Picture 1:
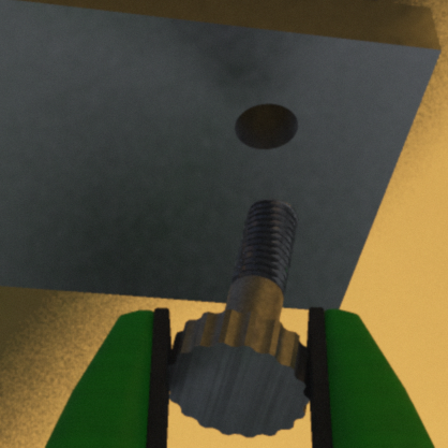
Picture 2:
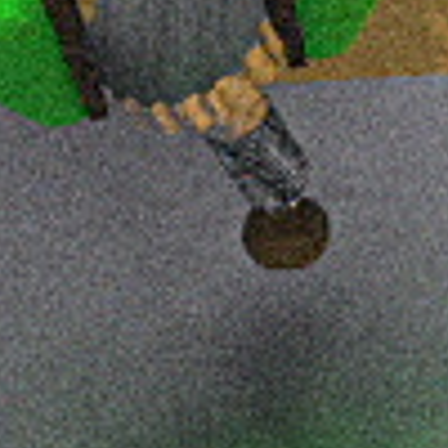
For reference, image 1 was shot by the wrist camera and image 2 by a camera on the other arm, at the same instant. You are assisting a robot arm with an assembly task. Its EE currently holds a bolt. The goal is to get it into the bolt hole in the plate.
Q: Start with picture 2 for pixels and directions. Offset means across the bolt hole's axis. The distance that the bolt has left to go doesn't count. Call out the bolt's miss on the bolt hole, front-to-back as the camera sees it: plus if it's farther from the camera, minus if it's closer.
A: -1.6 mm
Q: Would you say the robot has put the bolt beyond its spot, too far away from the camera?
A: No
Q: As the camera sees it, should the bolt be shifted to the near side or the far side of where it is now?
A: the far side
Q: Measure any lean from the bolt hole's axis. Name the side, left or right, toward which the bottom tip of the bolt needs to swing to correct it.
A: left
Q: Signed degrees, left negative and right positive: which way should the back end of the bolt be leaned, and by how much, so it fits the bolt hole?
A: +13°
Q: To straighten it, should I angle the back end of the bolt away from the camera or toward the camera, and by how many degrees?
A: Toward the camera, 3 degrees
